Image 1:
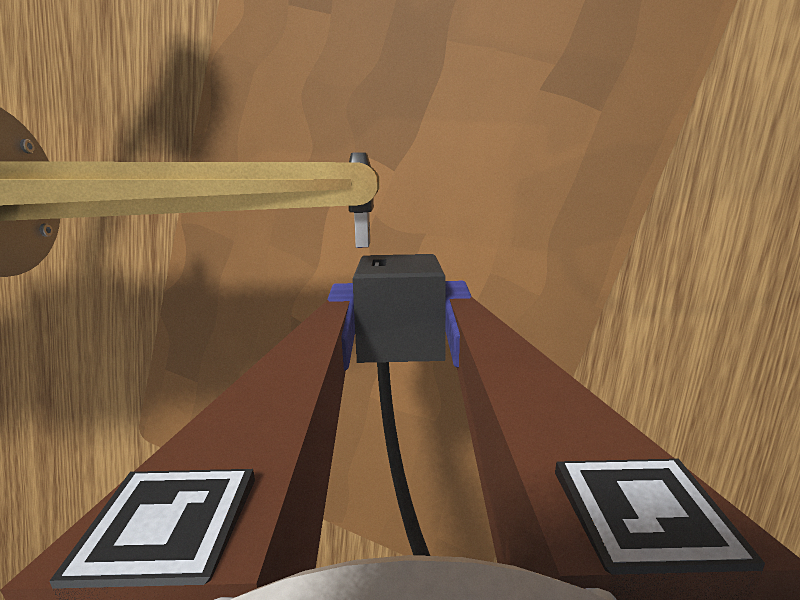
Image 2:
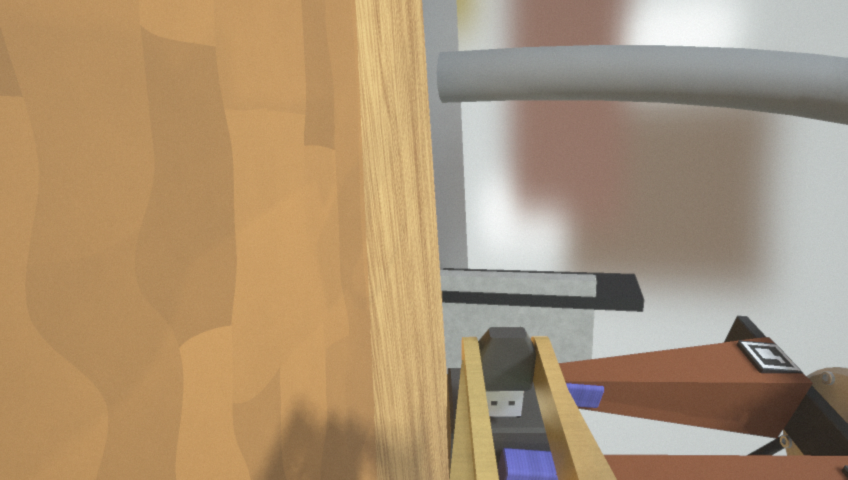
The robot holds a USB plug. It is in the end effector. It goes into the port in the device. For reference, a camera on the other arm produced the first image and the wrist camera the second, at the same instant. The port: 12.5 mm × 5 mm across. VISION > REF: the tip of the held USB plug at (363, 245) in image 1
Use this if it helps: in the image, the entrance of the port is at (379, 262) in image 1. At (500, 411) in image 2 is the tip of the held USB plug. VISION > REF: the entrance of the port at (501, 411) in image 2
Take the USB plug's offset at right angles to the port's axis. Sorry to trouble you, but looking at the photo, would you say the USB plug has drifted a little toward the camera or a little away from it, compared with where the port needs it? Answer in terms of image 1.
away

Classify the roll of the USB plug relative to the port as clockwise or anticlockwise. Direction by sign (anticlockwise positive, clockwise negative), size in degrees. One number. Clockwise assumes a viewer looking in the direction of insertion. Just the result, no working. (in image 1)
0

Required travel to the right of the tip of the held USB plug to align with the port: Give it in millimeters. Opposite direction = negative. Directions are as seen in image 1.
+5.4

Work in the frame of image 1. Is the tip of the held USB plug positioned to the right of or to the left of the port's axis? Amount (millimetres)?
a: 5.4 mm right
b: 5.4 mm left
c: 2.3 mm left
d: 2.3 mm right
b
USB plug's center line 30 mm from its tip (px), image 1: (359, 156)
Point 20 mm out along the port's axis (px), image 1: (377, 204)
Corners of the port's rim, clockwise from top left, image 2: (481, 405), (518, 405), (521, 417), (482, 417)
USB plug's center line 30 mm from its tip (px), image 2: (507, 334)
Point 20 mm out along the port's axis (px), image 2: (505, 364)
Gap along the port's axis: 6.1 mm
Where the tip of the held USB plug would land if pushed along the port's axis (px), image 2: (499, 424)
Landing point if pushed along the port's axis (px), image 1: (364, 262)

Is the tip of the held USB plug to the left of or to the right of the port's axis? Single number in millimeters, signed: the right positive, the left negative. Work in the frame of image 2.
-0.1

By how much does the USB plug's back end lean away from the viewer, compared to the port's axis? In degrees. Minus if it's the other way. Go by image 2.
0
